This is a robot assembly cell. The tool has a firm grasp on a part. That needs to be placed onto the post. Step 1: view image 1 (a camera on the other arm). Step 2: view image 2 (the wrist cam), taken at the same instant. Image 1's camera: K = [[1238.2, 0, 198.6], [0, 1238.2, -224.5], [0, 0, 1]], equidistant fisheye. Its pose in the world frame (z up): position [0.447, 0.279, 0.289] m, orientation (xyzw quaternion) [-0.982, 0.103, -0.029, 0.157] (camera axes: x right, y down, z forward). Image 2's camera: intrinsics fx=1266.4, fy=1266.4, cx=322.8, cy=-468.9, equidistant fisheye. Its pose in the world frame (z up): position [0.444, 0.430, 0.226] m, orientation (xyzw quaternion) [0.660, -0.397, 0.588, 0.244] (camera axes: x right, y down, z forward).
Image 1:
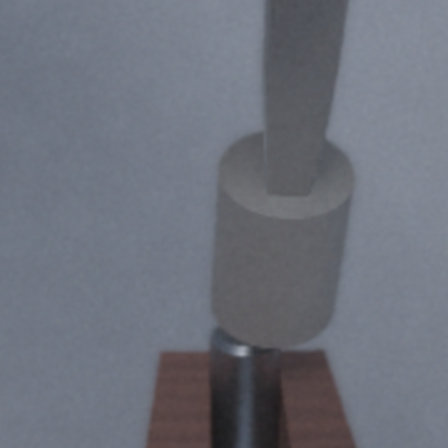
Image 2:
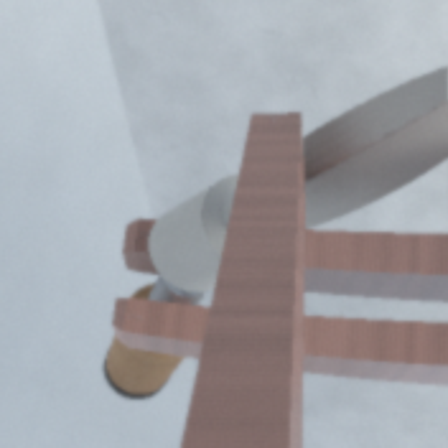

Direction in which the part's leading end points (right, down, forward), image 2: [-0.47, 0.65, 0.59]
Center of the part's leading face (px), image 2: (190, 249)
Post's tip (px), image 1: (246, 331)
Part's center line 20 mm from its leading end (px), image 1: (289, 150)
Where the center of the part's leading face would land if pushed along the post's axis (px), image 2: (188, 254)
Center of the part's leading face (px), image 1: (272, 303)
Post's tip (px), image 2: (188, 271)
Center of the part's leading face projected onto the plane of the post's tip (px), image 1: (271, 328)
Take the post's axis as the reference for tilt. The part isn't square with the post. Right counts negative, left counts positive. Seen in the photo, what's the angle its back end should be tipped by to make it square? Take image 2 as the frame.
17°
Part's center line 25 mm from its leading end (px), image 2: (274, 205)
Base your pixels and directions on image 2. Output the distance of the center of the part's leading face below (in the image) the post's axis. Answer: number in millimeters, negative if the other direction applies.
-3
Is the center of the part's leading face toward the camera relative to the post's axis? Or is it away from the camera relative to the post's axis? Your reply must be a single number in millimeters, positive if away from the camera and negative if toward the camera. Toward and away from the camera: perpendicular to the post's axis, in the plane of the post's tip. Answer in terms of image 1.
0
